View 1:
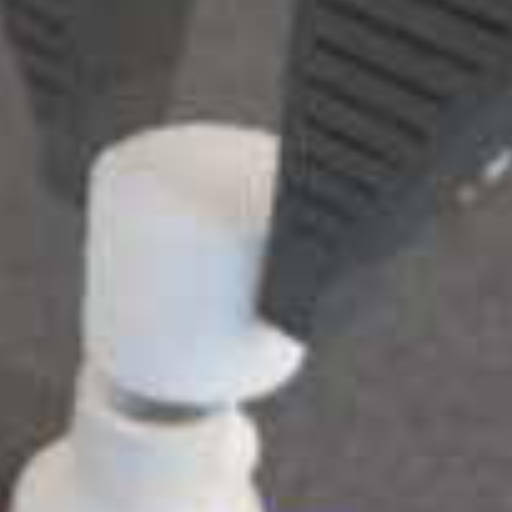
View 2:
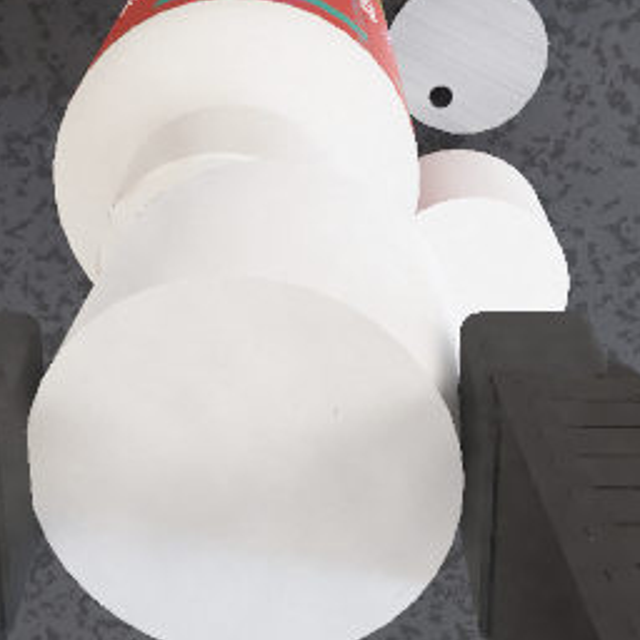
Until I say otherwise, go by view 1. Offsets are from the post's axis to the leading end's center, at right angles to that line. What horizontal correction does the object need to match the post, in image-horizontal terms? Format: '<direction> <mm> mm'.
left 3.9 mm

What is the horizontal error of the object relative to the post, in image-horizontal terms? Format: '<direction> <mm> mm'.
right 3.9 mm

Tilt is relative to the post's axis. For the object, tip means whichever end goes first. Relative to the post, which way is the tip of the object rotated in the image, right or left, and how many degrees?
Right, 3 degrees

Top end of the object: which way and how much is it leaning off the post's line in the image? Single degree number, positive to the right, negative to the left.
-3°

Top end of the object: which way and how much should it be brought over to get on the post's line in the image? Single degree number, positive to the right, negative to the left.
3°

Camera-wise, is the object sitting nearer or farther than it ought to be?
nearer

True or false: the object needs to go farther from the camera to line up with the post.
True

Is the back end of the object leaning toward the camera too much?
No

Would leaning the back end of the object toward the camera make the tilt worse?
No

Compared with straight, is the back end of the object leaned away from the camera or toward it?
Away from the camera
